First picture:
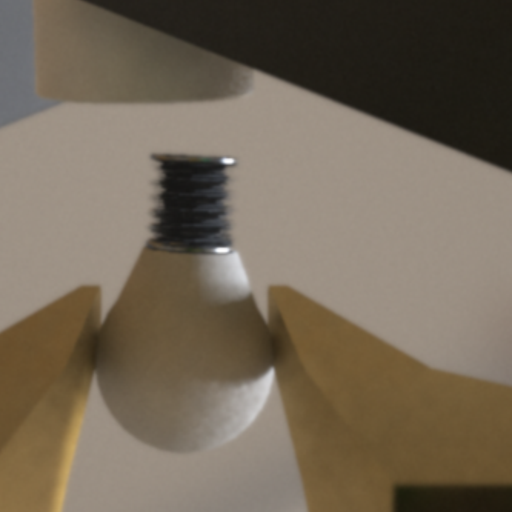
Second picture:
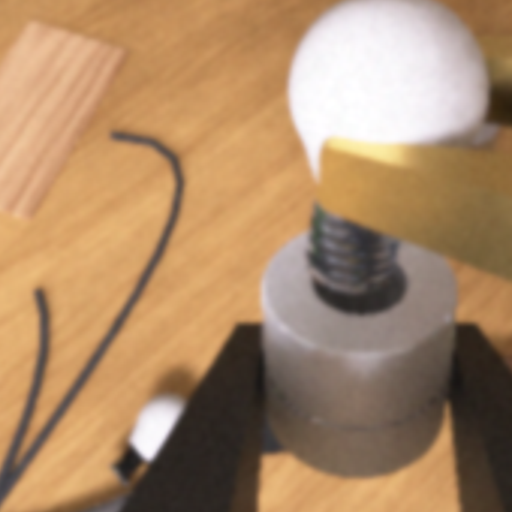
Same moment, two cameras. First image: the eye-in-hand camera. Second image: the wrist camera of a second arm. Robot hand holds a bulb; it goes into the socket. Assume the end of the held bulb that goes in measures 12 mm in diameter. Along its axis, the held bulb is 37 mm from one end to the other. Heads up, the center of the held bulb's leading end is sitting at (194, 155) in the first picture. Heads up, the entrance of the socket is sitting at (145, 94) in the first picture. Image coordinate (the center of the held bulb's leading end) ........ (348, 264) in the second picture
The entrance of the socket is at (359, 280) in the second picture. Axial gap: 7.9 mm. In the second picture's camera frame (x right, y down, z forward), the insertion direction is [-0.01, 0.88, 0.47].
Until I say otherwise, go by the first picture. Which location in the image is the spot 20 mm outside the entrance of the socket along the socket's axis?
(147, 248)
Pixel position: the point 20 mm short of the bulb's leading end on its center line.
(186, 311)
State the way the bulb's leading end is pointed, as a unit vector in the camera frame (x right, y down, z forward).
[0.05, -1.00, 0.02]
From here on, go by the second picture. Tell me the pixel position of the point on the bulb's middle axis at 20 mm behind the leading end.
(378, 132)
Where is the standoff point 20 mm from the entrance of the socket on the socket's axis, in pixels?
(364, 160)
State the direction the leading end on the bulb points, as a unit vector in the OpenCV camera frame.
[-0.17, 0.88, 0.44]
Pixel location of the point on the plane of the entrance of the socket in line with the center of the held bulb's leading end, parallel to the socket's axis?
(346, 311)
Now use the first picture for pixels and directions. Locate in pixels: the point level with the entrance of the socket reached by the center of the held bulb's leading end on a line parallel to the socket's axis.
(194, 93)
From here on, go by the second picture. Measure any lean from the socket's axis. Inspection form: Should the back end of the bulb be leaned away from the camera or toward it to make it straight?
The back end should be leaned 2° toward the camera.
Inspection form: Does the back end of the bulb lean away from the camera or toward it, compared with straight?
The back end leans 2° away from the camera.
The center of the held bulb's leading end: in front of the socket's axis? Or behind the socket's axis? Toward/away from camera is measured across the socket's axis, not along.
In front
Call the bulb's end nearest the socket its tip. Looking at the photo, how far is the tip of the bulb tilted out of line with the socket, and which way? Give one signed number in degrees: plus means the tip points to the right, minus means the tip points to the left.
-9°
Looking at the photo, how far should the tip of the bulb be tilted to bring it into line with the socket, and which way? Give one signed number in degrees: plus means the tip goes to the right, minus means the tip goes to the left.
9°
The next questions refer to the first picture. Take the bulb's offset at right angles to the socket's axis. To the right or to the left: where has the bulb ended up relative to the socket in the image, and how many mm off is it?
To the right, 6.2 mm
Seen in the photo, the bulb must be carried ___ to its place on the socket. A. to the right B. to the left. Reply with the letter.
B
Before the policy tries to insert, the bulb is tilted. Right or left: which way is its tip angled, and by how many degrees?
Right, 3 degrees
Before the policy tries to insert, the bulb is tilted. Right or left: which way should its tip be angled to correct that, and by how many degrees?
Left, 3 degrees
